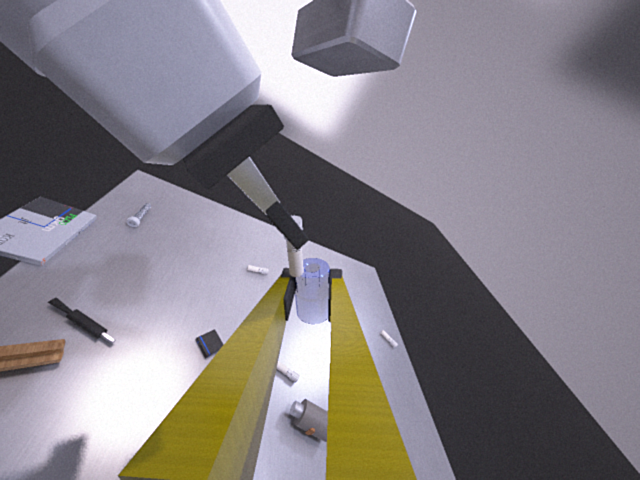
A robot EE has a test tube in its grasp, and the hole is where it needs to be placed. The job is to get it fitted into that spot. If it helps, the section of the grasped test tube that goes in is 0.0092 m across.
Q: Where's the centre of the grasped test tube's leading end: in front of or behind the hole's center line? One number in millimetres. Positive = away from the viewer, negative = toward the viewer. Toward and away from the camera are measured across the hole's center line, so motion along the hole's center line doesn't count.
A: -7.8
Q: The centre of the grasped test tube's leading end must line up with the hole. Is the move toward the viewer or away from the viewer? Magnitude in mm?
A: Away, 7.8 mm
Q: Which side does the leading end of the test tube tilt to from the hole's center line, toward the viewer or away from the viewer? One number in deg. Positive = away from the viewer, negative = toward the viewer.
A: 0
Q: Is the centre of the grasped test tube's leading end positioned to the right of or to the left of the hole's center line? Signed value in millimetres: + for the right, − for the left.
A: -10.4
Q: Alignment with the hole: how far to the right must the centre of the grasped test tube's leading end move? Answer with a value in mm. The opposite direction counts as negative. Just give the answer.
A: 10.4
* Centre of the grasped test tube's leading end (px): [296, 272]
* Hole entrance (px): [311, 267]
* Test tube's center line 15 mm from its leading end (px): [294, 253]
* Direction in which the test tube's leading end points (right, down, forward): [0.03, 0.87, 0.49]
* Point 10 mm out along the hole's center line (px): [311, 255]
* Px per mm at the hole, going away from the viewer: 0.9
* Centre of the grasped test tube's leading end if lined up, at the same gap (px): [311, 264]
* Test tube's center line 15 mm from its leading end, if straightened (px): [294, 253]
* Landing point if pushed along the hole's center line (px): [296, 275]
